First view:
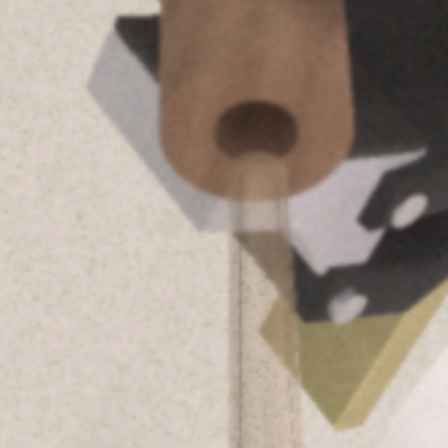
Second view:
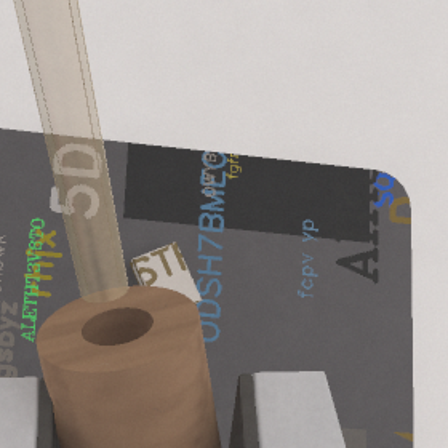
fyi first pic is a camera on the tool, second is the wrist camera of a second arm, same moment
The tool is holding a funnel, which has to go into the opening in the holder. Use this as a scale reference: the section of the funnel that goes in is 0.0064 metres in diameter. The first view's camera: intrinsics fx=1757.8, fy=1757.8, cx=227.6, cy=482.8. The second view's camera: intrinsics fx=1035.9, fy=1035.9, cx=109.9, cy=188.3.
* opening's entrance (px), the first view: (256, 132)
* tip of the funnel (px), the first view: (257, 172)
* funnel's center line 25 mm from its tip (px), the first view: (264, 386)
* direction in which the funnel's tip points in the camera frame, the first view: [-0.01, -0.81, 0.58]
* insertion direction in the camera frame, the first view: [-0.01, -0.81, 0.58]
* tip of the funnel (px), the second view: (104, 291)
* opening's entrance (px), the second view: (117, 326)
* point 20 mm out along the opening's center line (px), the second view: (83, 156)
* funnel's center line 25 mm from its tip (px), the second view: (59, 67)
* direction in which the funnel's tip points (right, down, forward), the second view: [0.18, 0.91, 0.37]
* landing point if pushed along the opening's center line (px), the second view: (112, 327)
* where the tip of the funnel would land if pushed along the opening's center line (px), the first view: (256, 137)
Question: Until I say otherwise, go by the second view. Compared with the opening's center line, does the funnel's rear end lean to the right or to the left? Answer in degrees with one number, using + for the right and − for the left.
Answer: 0.0
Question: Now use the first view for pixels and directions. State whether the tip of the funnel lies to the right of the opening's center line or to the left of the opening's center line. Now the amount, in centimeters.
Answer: 0.0 cm
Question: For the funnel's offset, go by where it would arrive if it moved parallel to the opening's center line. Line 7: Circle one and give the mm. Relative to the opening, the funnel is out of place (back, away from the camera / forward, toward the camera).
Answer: Back, away from the camera, 1 mm
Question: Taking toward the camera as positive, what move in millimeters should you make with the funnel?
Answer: 1 mm
